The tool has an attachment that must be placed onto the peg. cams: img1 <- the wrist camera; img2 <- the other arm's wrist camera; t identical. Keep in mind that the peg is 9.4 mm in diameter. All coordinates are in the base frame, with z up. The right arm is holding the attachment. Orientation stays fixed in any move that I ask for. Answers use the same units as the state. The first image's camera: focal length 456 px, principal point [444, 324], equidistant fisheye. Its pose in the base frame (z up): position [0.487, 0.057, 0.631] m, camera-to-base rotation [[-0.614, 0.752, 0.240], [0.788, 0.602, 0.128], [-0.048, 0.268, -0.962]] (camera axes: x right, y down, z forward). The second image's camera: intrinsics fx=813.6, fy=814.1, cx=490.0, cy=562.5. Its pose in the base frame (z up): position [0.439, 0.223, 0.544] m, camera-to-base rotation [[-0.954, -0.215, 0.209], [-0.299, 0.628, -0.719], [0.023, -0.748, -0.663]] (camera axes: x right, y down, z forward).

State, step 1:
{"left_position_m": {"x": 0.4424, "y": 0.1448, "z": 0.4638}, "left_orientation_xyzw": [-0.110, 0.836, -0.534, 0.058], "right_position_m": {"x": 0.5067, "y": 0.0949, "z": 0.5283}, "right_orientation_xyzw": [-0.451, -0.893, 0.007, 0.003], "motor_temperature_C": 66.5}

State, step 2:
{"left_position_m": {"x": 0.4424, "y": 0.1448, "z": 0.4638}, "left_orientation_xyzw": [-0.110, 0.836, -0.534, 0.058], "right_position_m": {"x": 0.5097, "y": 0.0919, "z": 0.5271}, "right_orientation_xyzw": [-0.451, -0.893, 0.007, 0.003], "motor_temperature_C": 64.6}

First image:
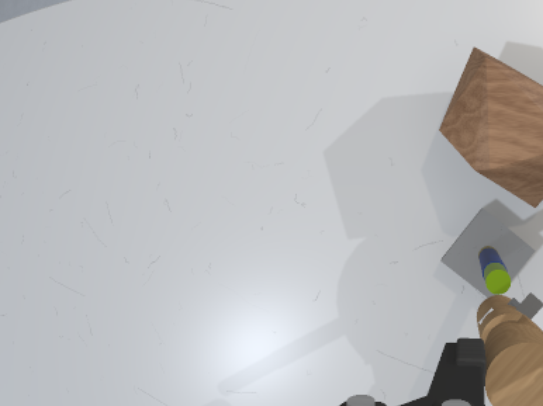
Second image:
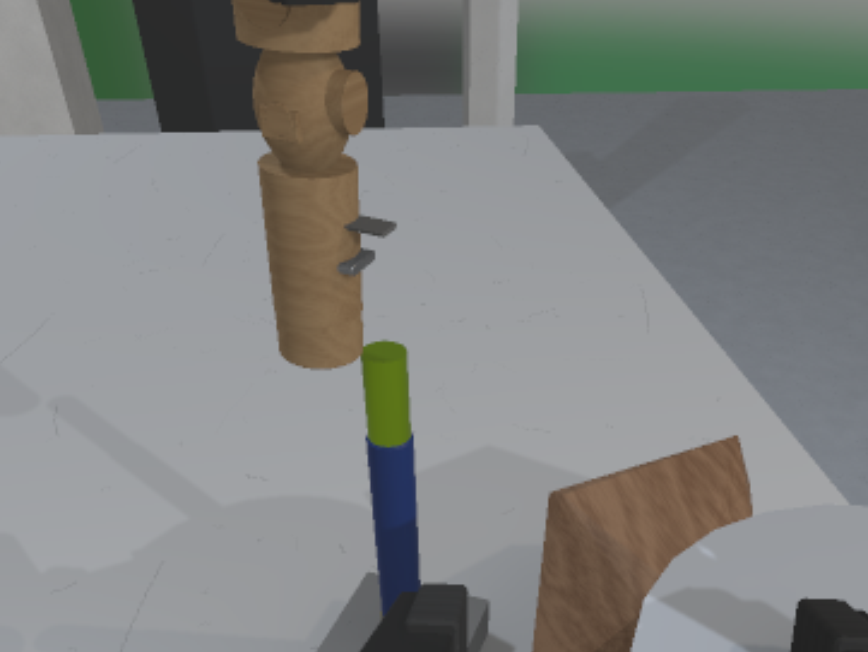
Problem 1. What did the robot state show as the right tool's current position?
{"x": 0.5097, "y": 0.0919, "z": 0.5271}
